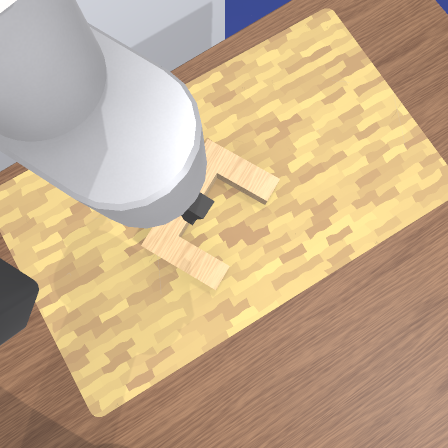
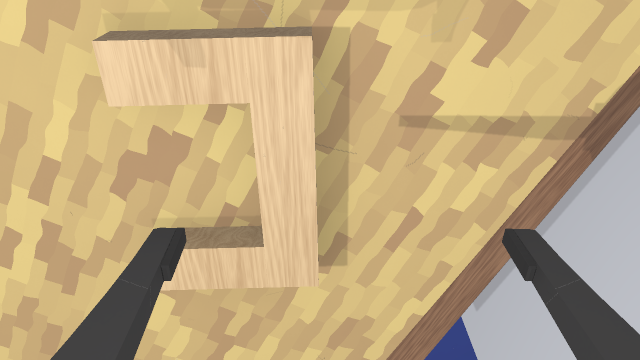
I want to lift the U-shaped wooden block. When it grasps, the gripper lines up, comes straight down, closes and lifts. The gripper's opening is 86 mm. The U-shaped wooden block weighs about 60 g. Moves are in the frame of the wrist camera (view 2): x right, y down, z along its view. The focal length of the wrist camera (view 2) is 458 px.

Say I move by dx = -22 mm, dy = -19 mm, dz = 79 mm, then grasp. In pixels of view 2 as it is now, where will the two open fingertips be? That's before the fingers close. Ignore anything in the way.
(188, 169) and (382, 171)

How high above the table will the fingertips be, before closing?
9 mm

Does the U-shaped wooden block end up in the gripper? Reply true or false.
true

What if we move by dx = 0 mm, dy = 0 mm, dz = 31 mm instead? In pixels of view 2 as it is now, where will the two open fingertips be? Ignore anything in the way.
(212, 222) and (466, 223)

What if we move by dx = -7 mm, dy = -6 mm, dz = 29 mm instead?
(189, 203) and (447, 205)

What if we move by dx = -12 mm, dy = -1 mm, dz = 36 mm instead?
(182, 219) and (429, 219)

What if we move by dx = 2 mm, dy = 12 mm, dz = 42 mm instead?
(224, 252) and (461, 253)

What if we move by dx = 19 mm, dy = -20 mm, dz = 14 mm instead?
(264, 161) and (547, 163)

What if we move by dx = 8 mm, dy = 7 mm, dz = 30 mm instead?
(234, 245) and (489, 245)
